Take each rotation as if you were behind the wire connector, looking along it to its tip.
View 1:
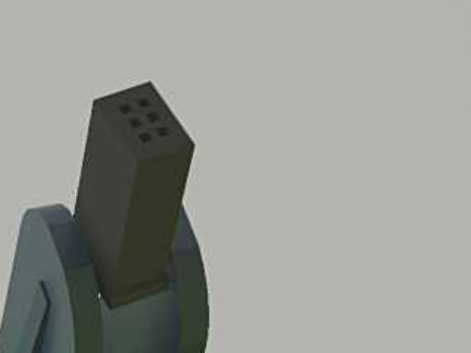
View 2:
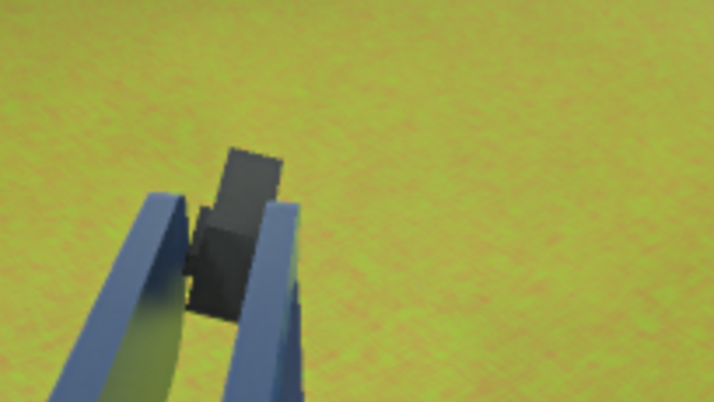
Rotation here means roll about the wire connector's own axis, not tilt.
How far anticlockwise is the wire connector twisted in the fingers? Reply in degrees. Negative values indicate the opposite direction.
-11
